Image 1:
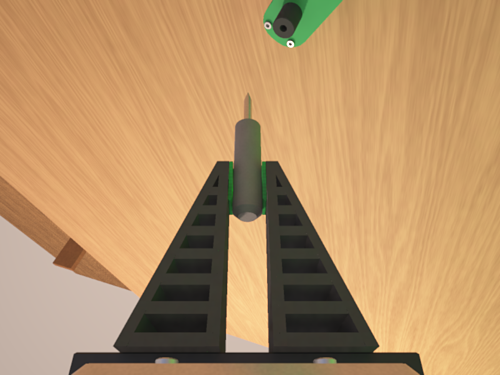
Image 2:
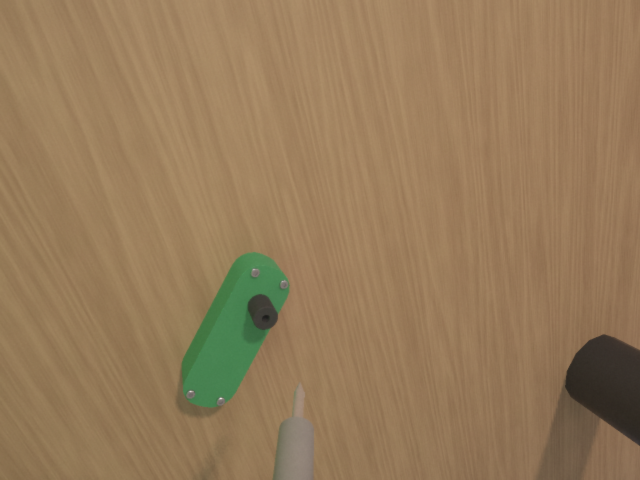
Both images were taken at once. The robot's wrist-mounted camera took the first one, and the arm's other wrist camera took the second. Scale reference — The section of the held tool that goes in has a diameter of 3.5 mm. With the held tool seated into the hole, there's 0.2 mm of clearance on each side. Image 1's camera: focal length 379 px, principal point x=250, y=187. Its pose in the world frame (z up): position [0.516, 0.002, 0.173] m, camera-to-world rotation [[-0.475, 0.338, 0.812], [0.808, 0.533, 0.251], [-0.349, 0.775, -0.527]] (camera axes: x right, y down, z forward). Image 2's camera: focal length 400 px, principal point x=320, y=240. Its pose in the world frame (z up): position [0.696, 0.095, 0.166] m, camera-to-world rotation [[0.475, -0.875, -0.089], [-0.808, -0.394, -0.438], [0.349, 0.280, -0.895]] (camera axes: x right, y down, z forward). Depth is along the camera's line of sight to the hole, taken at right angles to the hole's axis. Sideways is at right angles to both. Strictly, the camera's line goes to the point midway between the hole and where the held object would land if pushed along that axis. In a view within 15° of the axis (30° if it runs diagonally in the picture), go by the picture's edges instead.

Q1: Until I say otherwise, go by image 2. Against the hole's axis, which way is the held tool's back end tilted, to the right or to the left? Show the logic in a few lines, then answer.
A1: Tip at x=299, y=382
30 mm back along its center line: x=294, y=455
If it were straight, that would be at x=332, y=447
The difference has a component of 37.8 px to the left
At about 3.76 px/mm, that's 37.8 / 3.76 = 10.1 mm
Its back end leans asin(10.1 / 30) = 20° that way, so its tip points to the right
Answer: left
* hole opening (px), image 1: x=283, y=28
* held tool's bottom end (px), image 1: x=247, y=92
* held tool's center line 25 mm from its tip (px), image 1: x=247, y=134
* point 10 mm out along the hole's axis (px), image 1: x=277, y=39
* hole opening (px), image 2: x=265, y=318
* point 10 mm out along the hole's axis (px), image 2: x=271, y=329
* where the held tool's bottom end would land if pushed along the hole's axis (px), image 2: x=266, y=317
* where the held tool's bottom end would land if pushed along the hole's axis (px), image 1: x=282, y=29

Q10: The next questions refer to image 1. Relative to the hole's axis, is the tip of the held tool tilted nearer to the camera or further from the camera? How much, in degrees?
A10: 9 degrees further
